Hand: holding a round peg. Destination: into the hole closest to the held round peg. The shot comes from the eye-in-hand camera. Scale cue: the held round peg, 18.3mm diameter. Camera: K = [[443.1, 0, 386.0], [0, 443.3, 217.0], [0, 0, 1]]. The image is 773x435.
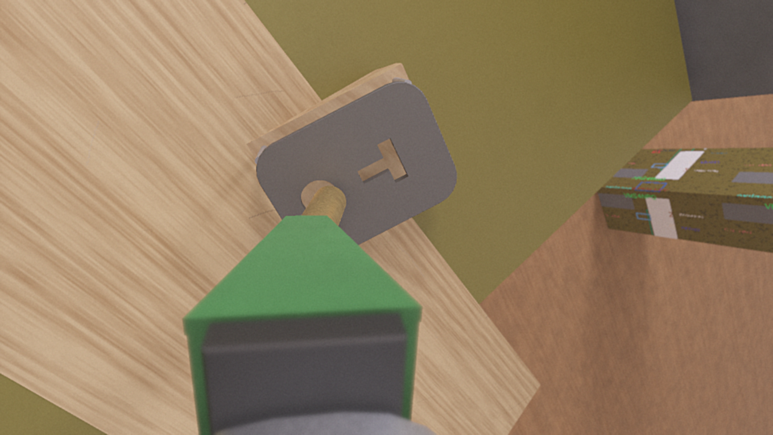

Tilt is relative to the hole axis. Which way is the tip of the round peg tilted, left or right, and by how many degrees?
Right, 11.3 degrees
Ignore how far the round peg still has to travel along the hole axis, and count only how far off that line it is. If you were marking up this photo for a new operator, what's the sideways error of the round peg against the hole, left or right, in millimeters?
Right, 5 mm
